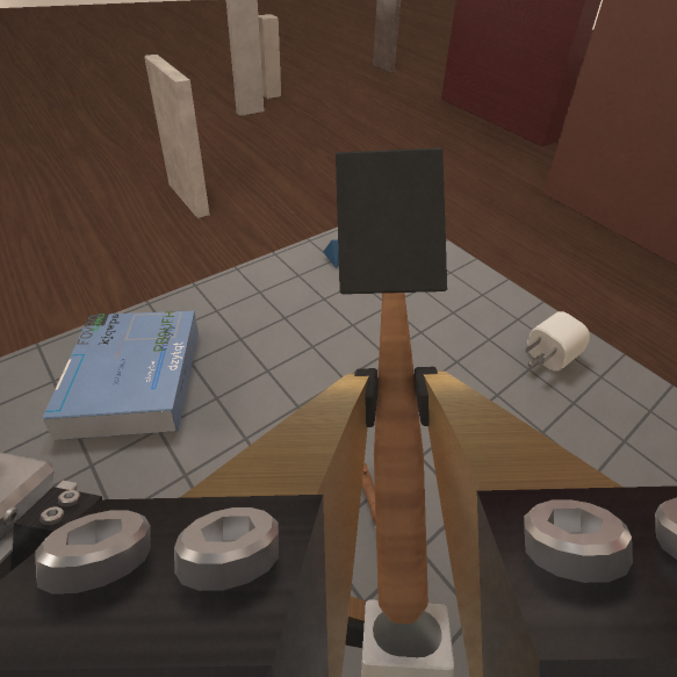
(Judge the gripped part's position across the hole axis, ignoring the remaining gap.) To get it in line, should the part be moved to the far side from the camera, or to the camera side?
To the camera side, 1 mm.
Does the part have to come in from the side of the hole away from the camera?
Yes
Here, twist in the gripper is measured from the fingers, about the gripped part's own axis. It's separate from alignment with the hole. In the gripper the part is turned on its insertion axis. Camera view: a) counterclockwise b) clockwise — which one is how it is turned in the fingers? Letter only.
b
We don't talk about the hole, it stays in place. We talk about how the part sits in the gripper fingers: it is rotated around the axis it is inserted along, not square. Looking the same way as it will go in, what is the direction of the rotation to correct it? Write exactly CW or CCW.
CCW
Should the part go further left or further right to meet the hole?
right
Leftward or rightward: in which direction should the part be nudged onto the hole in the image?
Rightward
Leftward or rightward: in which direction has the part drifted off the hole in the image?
Leftward
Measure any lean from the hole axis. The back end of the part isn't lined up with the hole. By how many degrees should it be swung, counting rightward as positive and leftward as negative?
+6°
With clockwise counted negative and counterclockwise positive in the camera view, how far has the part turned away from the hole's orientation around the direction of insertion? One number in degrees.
-3°
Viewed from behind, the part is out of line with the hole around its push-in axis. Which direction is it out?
Clockwise
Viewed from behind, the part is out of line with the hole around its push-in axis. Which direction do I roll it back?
Counterclockwise
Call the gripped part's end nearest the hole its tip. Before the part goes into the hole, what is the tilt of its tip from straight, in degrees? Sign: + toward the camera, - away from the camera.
+11°
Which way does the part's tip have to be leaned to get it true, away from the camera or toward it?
Away
